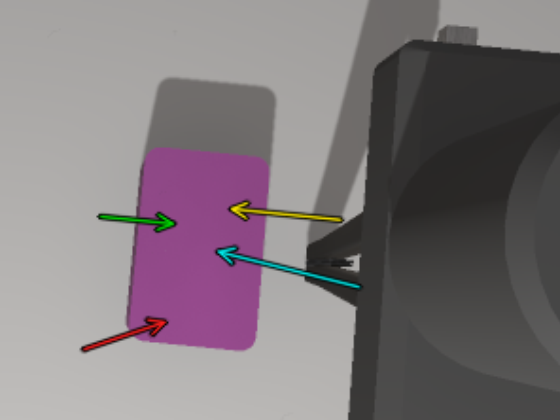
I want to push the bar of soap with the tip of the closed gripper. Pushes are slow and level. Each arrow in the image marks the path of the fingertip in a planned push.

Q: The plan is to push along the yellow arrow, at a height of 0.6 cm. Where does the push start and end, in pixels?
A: From (340, 219) to (231, 209)

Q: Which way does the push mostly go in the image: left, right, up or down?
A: left

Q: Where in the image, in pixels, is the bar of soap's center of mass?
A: (195, 249)

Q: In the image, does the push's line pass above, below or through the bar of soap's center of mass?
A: Above it

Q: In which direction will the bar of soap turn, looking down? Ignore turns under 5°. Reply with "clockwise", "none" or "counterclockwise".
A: counterclockwise
